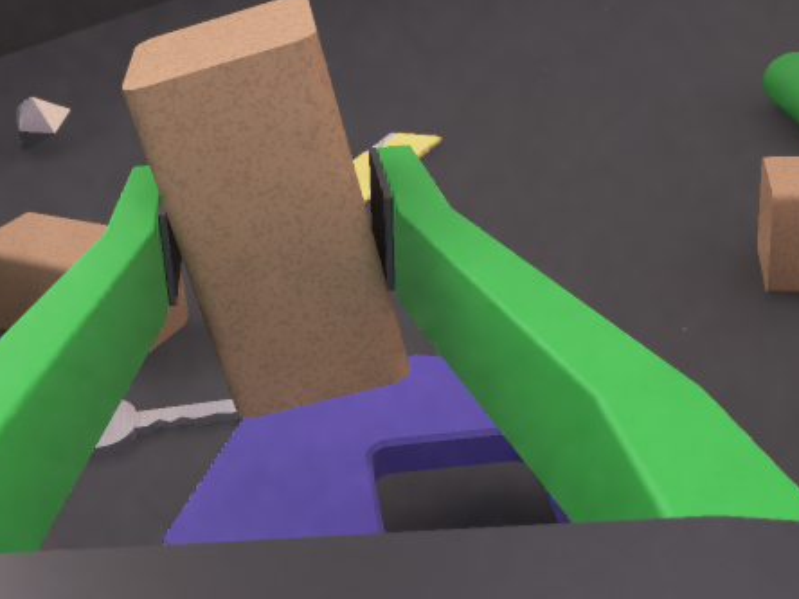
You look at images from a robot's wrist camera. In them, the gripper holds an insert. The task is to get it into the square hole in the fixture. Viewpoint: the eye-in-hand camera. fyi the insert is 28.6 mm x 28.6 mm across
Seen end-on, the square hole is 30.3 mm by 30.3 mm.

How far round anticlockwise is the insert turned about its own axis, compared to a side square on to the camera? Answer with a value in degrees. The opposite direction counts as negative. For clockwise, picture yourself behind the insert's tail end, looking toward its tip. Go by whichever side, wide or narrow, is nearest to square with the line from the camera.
-5
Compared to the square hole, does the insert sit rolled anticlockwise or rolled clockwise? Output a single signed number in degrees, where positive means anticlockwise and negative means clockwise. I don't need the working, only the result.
0
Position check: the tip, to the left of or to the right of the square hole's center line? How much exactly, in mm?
Left, 22.7 mm
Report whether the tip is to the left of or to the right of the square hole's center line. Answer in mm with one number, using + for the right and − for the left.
-22.7
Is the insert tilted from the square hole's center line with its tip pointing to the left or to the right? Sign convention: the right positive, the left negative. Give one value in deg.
9
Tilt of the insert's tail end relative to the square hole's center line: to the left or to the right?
Left
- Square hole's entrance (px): (464, 485)
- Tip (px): (317, 354)
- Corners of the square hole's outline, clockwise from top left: (368, 443), (531, 427), (576, 533), (388, 551)
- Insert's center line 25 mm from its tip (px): (277, 224)
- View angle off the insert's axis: 60 degrees
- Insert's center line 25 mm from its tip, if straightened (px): (300, 220)
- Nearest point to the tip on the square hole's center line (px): (454, 343)
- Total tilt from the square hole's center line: 9 degrees
